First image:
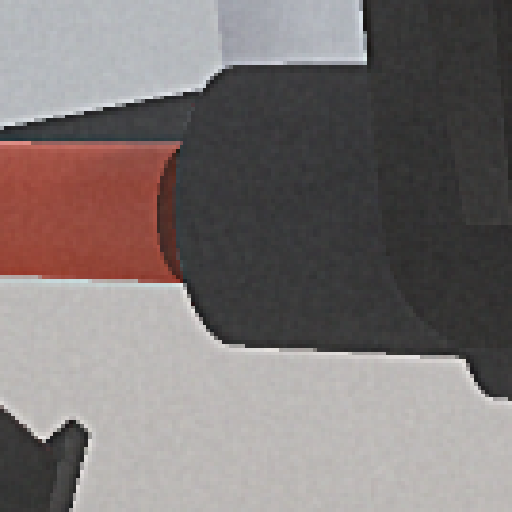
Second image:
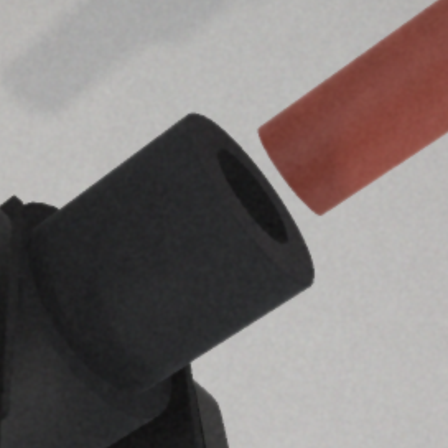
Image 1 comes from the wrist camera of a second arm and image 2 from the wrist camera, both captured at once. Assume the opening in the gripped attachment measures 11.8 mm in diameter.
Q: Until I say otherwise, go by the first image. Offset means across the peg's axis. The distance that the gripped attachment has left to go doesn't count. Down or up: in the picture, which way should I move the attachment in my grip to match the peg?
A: down
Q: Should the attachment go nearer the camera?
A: No
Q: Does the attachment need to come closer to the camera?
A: No.
